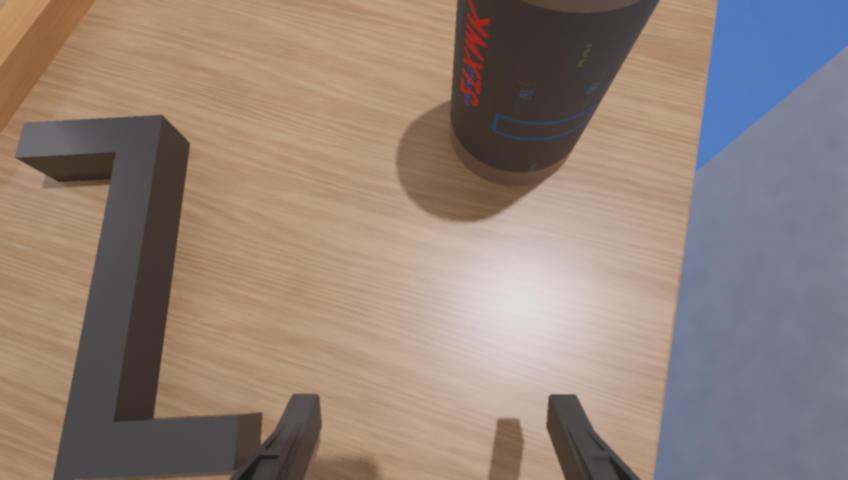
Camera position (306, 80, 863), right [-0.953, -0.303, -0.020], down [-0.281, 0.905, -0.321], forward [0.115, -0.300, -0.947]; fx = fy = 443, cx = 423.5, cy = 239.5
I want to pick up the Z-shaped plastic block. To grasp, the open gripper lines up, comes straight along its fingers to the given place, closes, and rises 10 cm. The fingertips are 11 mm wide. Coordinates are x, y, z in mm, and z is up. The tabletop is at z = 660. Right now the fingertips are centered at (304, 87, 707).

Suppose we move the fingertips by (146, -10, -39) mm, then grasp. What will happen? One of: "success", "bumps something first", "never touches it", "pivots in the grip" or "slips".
success
